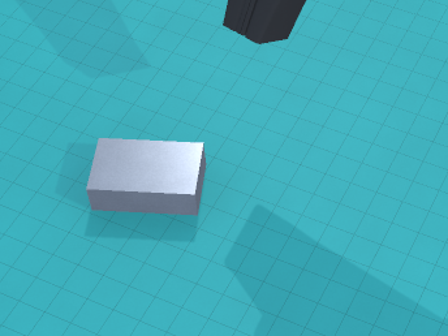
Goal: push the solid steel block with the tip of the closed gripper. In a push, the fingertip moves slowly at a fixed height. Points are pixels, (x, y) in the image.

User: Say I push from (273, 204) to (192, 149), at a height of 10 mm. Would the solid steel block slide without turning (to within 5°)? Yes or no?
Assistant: No
